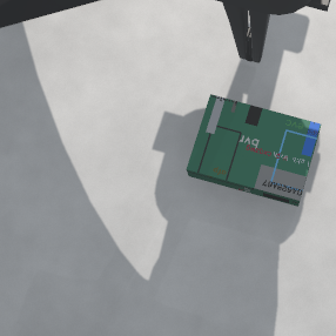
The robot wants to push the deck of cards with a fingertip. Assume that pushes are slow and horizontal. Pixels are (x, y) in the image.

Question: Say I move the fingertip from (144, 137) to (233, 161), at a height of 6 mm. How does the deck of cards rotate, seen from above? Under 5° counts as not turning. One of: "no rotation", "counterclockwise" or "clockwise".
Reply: counterclockwise
